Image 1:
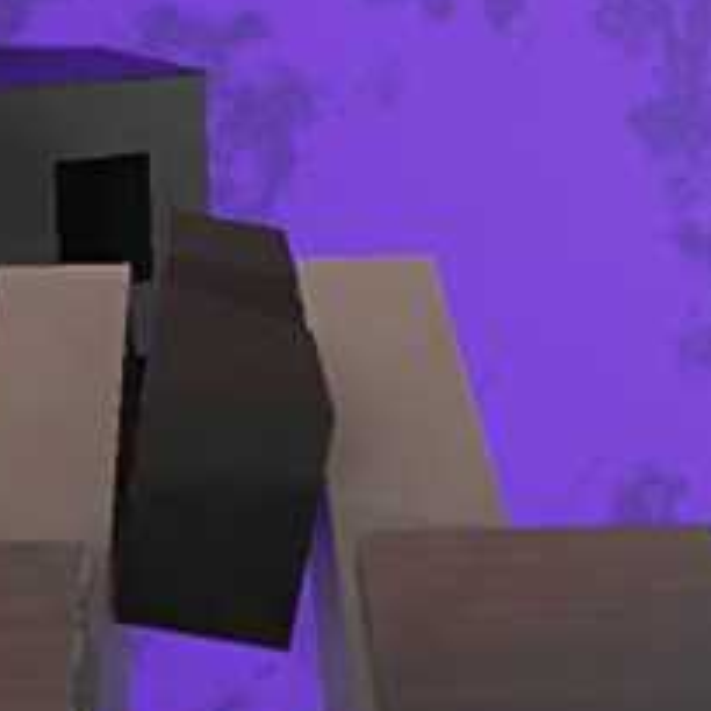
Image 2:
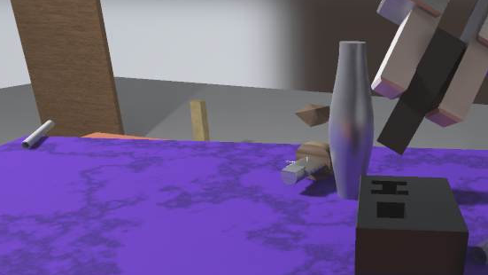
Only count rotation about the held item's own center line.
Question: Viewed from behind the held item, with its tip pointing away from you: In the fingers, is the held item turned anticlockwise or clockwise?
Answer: clockwise

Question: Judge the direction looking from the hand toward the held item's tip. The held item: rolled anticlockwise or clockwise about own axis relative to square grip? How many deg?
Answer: 12° clockwise

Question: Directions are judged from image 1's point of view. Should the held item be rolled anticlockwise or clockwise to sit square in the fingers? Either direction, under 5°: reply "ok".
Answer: anticlockwise

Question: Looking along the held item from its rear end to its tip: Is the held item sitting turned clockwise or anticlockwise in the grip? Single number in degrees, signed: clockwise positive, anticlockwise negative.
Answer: +12
